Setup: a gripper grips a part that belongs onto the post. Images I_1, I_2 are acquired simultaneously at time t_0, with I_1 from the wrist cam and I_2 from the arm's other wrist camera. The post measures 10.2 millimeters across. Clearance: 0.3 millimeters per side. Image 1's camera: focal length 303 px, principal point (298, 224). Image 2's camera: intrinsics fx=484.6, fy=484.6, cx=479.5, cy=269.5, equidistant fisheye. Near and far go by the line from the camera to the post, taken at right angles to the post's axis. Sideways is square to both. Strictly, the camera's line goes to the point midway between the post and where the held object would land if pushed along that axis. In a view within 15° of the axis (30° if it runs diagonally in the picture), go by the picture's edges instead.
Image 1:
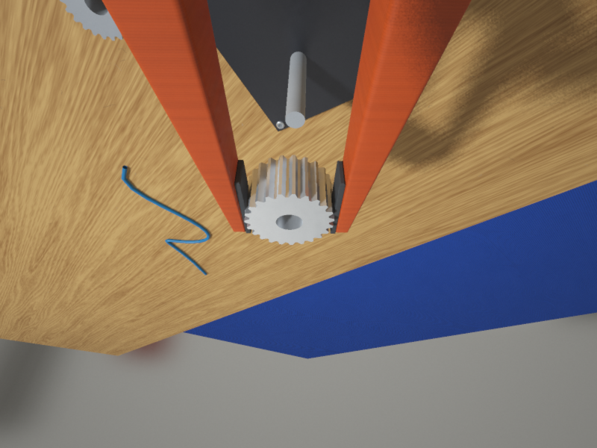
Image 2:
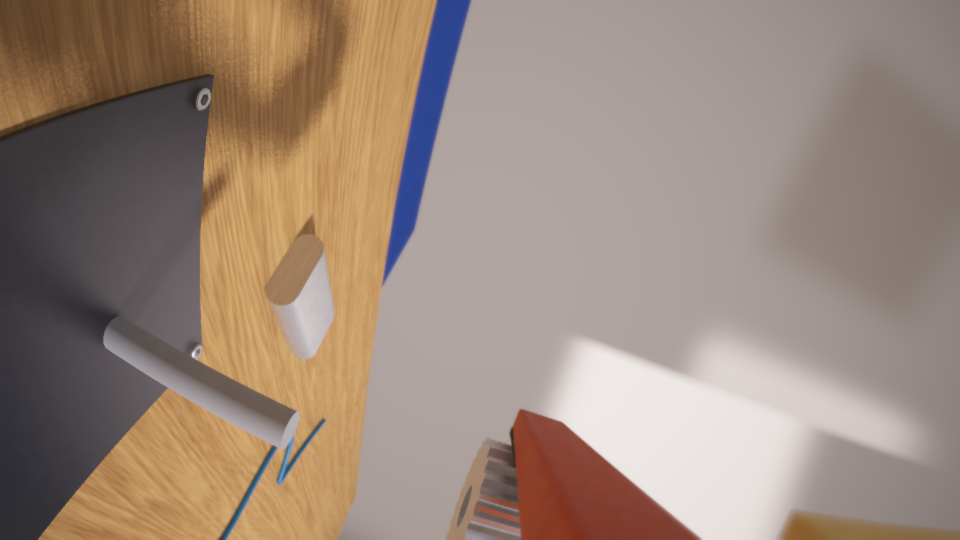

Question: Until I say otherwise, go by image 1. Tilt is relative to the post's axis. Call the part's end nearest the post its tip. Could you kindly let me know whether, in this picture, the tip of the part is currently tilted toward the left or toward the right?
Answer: The tip is tilted toward the left.

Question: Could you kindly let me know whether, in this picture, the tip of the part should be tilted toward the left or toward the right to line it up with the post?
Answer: The tip should be tilted toward the right.

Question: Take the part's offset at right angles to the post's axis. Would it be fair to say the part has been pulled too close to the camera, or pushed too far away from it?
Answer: pulled

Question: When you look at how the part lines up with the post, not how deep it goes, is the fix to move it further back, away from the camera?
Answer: Yes

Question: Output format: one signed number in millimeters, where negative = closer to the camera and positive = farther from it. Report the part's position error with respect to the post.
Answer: -1.0

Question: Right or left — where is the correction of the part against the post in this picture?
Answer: Right

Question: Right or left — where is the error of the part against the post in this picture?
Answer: Left
